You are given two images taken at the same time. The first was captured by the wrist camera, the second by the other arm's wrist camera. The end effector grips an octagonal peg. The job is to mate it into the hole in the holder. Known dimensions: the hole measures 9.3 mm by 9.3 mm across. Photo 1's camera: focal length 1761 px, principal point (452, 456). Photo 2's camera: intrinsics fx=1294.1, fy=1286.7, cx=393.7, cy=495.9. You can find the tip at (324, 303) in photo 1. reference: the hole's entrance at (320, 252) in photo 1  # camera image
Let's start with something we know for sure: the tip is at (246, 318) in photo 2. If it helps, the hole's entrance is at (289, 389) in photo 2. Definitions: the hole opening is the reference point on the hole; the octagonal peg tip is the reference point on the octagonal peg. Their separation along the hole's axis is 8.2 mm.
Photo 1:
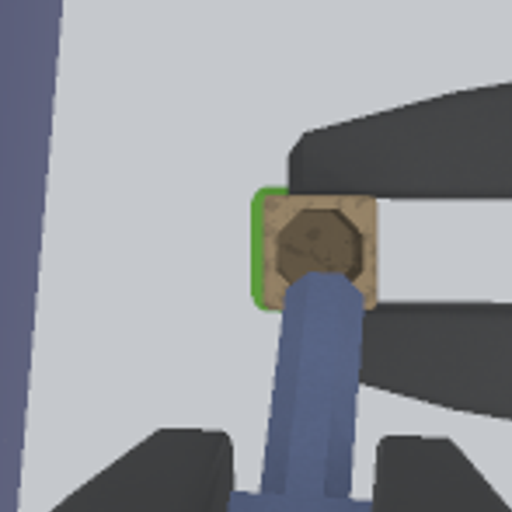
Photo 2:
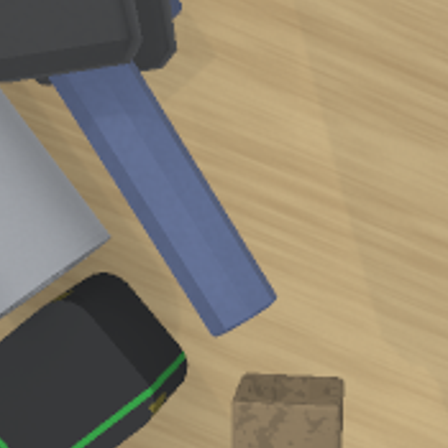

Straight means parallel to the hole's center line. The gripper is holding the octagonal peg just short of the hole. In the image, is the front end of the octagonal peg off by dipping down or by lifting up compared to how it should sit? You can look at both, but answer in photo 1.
up
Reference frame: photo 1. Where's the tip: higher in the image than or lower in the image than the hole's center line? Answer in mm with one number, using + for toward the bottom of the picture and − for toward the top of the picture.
+5
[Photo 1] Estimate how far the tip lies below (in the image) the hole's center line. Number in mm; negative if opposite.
+5
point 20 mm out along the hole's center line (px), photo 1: (326, 256)
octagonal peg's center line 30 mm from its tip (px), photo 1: (305, 497)
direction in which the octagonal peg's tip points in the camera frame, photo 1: [0.00, -0.65, 0.76]
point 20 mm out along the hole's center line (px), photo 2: (293, 215)
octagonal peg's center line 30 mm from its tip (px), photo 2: (97, 79)
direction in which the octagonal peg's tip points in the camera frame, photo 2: [0.51, 0.83, 0.24]
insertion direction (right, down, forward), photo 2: [-0.05, 0.93, 0.37]
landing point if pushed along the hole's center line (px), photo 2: (245, 387)
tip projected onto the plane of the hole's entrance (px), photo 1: (322, 300)
